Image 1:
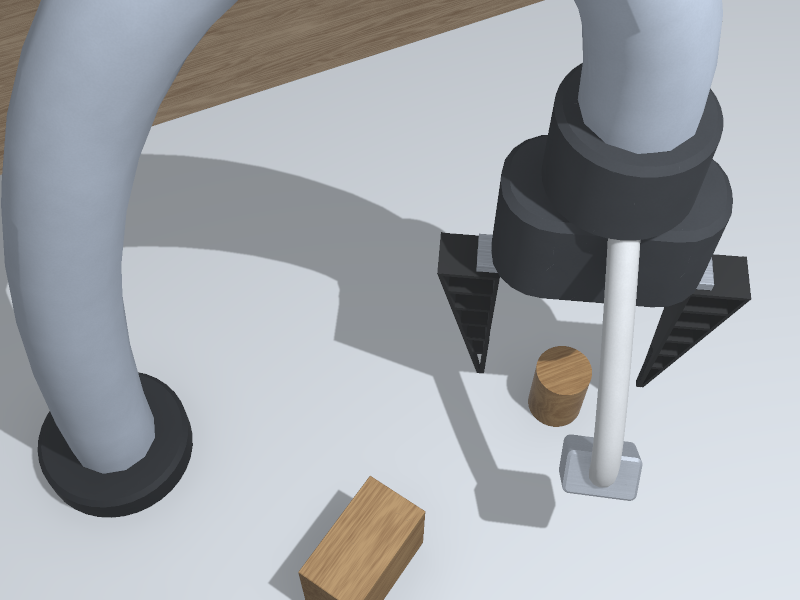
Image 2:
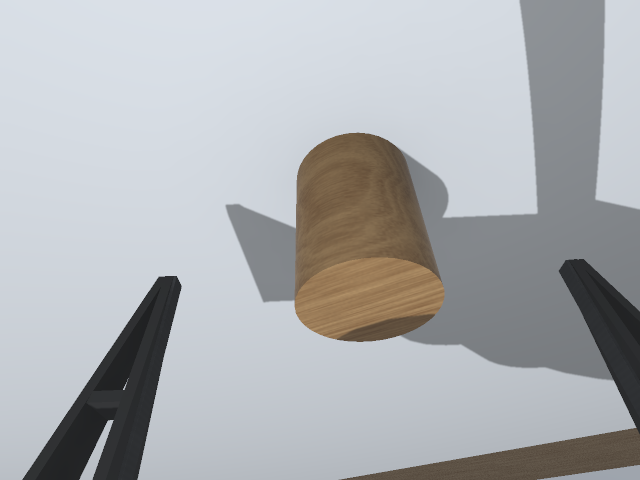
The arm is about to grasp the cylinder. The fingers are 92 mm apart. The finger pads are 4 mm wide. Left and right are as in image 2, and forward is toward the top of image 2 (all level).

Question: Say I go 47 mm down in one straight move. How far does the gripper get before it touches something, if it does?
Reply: About 35 mm
